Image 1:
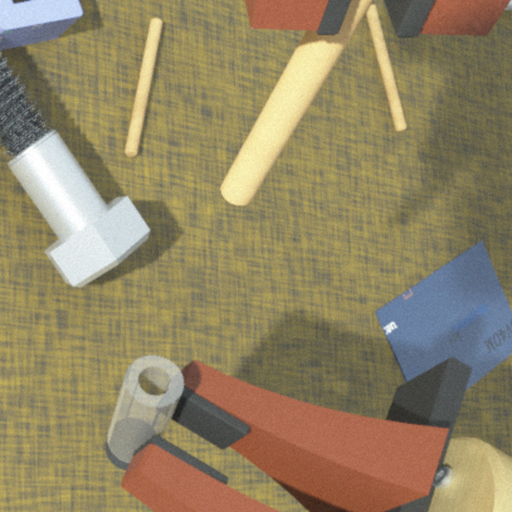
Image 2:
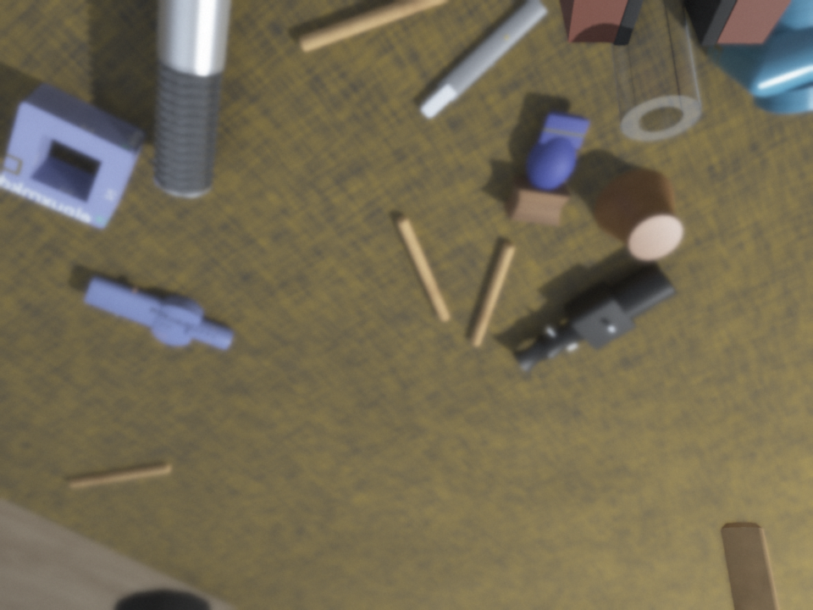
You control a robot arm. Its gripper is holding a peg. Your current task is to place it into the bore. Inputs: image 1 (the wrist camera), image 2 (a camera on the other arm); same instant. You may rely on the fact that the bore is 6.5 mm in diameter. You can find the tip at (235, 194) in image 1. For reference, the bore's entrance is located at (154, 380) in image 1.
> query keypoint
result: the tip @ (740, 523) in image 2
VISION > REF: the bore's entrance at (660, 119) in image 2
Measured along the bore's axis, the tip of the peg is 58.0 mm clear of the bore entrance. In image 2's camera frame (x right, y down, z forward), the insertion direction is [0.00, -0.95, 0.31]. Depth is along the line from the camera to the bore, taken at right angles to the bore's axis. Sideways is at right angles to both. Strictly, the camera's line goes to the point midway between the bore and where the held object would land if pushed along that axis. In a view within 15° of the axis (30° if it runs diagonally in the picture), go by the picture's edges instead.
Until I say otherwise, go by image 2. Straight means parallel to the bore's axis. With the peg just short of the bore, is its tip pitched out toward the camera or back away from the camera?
Back away from the camera
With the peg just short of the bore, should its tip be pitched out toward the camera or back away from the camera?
Out toward the camera
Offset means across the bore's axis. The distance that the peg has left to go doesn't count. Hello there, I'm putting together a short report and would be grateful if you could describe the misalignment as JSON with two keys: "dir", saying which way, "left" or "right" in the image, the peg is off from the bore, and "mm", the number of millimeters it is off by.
{"dir": "right", "mm": 2}
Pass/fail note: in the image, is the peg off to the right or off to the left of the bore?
Off to the right
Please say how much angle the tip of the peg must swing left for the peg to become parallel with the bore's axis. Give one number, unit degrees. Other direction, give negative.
-2
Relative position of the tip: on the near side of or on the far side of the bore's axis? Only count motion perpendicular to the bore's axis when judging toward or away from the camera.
near side
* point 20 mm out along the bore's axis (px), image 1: (174, 326)
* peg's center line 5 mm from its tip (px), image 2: (749, 568)
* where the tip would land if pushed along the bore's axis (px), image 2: (676, 112)
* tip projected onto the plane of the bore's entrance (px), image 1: (160, 391)
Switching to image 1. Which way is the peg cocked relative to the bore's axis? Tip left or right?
left
